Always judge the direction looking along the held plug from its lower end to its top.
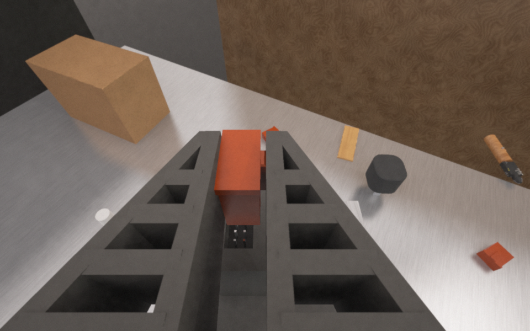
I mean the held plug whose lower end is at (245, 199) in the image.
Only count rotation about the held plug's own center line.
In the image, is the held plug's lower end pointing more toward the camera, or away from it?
Away
